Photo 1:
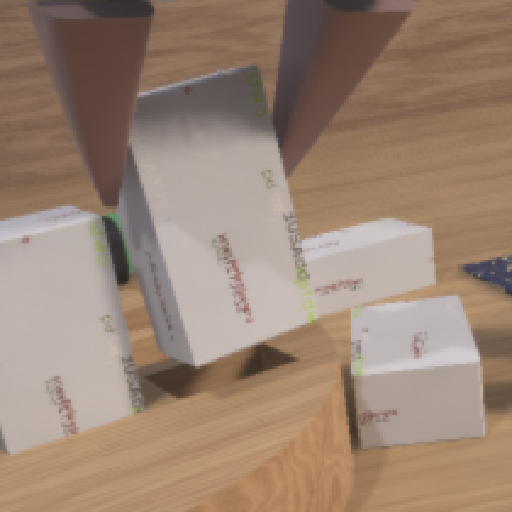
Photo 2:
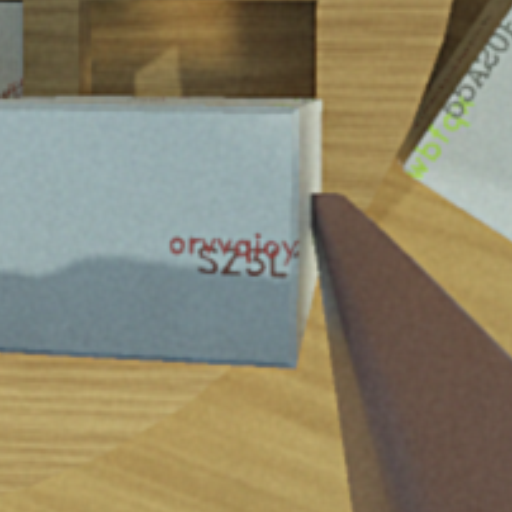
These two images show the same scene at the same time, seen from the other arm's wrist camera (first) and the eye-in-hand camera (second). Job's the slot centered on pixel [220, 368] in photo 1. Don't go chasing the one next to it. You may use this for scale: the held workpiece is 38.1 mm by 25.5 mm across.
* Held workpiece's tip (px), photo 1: (239, 337)
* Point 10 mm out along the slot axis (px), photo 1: (215, 336)
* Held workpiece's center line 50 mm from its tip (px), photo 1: (189, 156)
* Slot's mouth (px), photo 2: (196, 80)
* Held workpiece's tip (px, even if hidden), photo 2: (196, 179)
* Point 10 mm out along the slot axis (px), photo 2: (191, 84)
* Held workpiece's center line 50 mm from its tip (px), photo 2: (136, 214)
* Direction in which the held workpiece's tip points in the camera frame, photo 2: [0.18, -0.01, 0.98]
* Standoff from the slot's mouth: 12.4 mm
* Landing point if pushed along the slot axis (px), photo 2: (201, 168)
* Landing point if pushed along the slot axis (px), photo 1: (246, 379)
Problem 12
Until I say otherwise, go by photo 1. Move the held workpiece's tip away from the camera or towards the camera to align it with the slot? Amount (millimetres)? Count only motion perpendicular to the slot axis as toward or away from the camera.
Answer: Away, 13.0 mm
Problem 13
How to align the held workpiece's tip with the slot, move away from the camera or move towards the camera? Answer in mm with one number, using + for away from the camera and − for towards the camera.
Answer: 13.0
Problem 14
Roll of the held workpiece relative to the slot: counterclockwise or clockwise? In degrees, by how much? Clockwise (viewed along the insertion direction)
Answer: 0°
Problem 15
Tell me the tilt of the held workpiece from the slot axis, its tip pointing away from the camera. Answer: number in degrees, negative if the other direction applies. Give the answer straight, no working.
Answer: -3
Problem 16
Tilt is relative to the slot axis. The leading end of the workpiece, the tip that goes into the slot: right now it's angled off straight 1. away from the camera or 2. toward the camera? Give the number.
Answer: 2
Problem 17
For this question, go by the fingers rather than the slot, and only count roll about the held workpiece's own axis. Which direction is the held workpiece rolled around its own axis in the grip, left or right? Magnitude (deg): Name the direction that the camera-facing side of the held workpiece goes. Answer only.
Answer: Left, 1°
